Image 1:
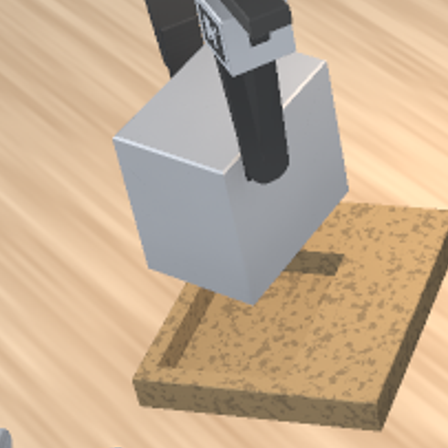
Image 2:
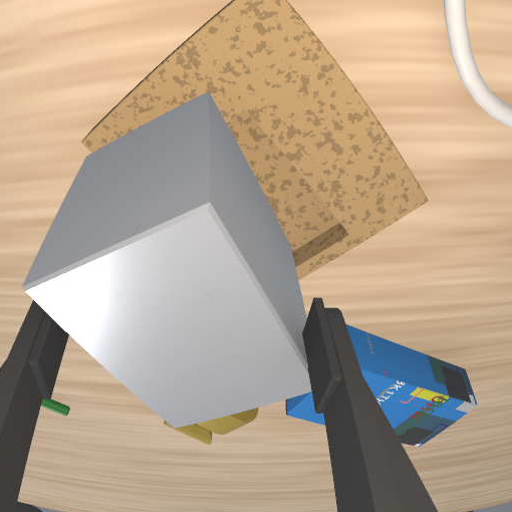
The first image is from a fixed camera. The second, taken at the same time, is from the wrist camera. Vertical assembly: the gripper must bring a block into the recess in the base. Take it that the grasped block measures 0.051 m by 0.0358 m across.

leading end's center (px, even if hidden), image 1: [250, 230]
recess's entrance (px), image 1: [253, 308]
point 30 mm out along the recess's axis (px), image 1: [234, 228]
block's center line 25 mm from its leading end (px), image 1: [236, 167]
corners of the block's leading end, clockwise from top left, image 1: [248, 161], [346, 193], [253, 305], [151, 269]
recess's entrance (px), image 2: [252, 210]
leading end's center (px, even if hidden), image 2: [194, 200]
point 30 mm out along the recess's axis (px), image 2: [251, 273]
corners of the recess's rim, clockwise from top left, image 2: [148, 186], [244, 108], [349, 234], [257, 289]
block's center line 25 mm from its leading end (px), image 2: [191, 259]
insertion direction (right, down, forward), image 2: [0.12, -0.57, 0.81]
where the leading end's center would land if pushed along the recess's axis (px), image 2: [199, 178]
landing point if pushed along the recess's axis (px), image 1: [259, 264]

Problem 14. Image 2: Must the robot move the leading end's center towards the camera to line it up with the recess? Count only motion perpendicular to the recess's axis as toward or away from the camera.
no

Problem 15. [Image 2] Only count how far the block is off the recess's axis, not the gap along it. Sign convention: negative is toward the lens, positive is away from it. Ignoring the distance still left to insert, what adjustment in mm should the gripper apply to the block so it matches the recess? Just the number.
9

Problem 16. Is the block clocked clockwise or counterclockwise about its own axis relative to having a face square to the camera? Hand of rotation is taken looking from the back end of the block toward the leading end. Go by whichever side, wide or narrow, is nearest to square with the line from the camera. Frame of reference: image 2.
counterclockwise

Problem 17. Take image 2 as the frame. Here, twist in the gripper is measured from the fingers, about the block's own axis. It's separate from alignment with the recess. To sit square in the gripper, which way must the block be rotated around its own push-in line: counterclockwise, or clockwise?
It must be rotated clockwise, by 31 degrees.

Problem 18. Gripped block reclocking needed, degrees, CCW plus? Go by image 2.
-31°

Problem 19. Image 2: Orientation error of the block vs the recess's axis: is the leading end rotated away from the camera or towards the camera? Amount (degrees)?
1° towards

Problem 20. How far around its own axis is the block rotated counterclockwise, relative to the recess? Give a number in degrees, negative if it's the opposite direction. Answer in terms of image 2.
-14

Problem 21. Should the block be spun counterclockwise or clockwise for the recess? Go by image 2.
Counterclockwise

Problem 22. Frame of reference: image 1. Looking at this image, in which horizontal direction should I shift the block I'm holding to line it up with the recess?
To the left.

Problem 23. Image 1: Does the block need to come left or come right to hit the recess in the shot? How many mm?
Left, 4 mm
